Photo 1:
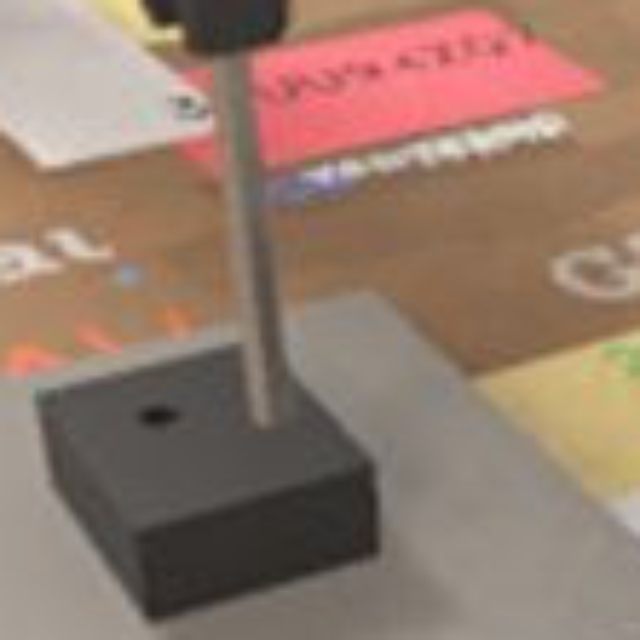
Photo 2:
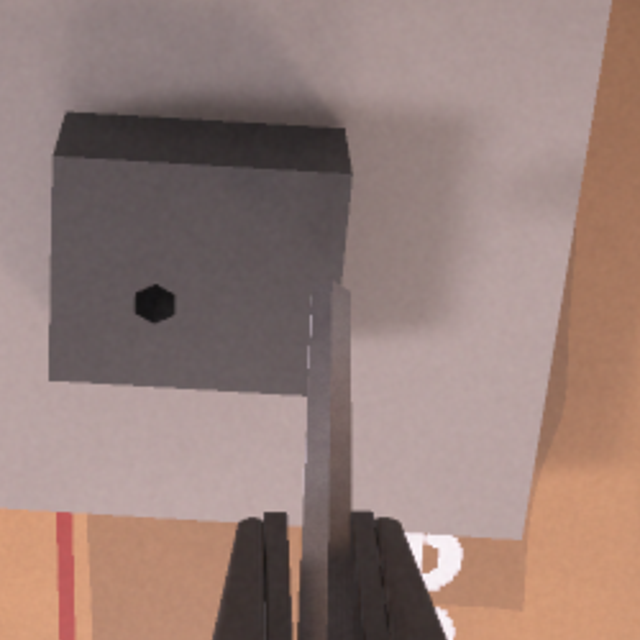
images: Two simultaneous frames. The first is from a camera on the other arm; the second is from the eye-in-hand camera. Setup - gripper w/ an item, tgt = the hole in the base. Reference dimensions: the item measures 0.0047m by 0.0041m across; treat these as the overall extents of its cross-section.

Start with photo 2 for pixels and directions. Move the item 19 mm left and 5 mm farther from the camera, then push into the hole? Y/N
No. Tilt the item's rear end 3.8 deg right, pivoting on its tip. Then make that move, and slide it straight in.

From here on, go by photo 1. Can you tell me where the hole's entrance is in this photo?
(159, 416)

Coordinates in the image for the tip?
(273, 419)

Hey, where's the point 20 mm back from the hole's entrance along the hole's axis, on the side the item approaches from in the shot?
(138, 253)

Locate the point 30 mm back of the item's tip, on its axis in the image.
(238, 139)

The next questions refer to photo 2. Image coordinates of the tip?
(330, 297)

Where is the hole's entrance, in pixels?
(155, 304)

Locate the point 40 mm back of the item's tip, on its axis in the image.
(326, 548)

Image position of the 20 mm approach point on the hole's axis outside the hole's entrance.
(144, 404)

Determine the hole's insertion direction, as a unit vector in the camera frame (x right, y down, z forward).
[0.02, -0.36, 0.93]

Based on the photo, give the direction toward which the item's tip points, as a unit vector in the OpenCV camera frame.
[0.09, -0.37, 0.92]

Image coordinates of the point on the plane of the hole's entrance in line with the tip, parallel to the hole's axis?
(326, 263)

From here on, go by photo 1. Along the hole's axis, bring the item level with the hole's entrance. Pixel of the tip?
(278, 479)
